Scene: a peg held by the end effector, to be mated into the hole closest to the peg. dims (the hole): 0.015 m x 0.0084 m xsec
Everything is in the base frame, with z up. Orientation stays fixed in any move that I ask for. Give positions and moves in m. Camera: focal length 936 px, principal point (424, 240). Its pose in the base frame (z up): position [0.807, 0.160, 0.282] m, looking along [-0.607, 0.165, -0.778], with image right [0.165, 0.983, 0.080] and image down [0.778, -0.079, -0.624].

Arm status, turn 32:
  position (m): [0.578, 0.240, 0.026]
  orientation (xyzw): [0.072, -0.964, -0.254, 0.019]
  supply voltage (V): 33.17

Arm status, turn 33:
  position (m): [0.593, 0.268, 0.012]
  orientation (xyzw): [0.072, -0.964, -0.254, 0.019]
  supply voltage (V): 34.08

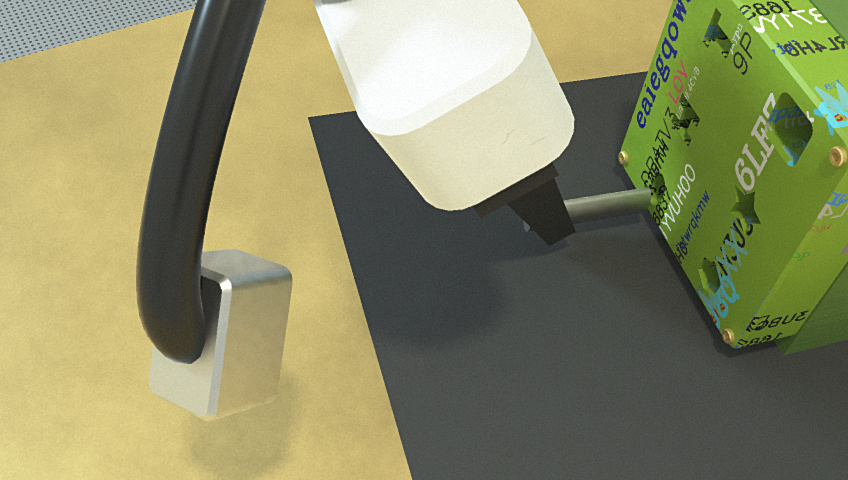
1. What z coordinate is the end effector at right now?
0.012
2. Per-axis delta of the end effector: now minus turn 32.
[0.015, 0.028, -0.014]
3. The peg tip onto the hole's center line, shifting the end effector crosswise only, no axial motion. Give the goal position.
[0.593, 0.268, 0.017]
